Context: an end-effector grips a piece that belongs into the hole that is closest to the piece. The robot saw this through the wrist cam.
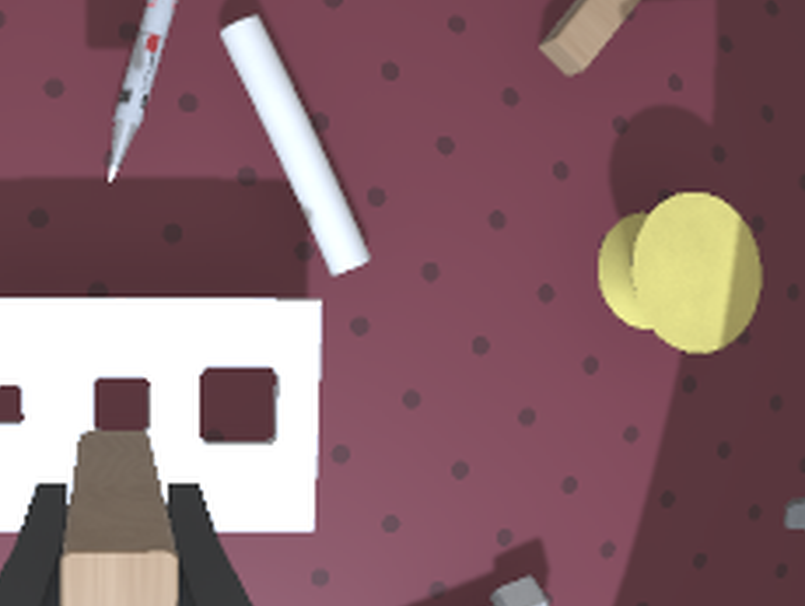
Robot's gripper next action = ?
Move the piece 1.8 mm to the right and 3.1 mm toward the top of the picture. Then guide it straight in.
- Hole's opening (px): (121, 405)
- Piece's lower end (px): (114, 466)
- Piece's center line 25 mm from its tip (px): (115, 492)
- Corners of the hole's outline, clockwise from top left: (92, 376), (150, 376), (150, 433), (92, 433)
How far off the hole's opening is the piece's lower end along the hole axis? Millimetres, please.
Unclear when looking along the axis: about 74 to 107 mm. A side view would help.
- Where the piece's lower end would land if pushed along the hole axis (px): (115, 415)
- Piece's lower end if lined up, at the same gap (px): (122, 453)
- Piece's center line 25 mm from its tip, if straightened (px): (113, 488)
